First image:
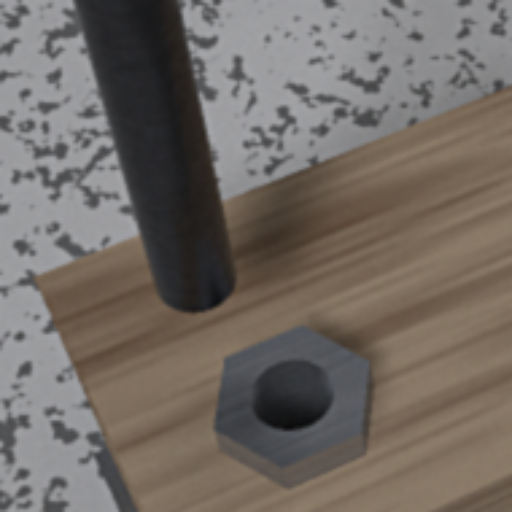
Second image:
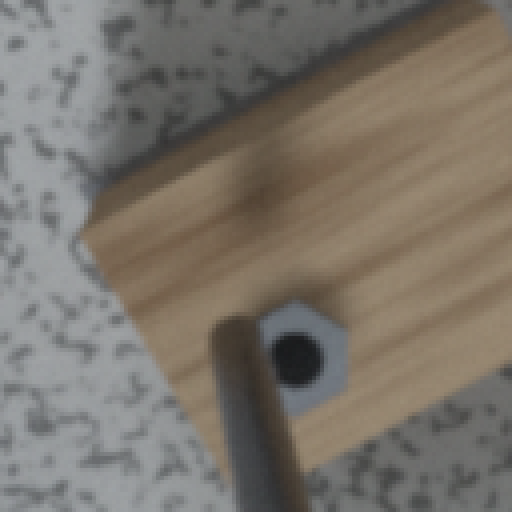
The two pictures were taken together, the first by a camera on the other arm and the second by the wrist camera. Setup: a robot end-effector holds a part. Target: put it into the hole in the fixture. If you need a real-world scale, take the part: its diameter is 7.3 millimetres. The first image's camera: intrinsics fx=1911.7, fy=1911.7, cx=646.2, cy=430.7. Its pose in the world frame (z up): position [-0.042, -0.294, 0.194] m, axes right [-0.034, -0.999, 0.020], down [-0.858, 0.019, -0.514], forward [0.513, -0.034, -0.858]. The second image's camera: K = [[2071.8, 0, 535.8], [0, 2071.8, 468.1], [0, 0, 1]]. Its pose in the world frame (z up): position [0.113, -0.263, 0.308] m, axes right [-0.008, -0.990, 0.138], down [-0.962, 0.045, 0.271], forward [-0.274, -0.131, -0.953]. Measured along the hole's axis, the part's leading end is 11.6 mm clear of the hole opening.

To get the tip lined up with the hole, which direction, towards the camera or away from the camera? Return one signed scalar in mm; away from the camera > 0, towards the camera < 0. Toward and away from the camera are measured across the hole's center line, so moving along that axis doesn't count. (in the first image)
-7

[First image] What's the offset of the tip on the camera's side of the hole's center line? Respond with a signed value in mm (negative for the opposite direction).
-7

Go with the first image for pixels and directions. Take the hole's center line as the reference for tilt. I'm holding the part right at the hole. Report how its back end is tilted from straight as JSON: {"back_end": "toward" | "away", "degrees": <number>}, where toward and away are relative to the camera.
{"back_end": "toward", "degrees": 4}

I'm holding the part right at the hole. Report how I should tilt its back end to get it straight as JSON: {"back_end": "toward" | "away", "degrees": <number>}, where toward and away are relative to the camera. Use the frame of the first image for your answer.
{"back_end": "away", "degrees": 4}

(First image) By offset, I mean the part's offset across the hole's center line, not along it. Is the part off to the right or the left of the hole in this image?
The left

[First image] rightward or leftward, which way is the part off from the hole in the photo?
leftward

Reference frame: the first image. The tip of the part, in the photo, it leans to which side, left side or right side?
left

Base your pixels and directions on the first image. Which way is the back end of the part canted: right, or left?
It's canted right.
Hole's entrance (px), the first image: [292, 394]
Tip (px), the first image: [195, 278]
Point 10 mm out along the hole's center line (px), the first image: [276, 334]
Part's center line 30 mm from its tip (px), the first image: [142, 65]
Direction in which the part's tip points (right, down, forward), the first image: [-0.08, 0.46, 0.89]
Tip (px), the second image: [237, 342]
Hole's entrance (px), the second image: [295, 360]
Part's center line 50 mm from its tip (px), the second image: [267, 477]
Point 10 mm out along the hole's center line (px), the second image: [297, 378]
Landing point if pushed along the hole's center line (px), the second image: [237, 323]
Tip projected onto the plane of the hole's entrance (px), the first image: [218, 349]
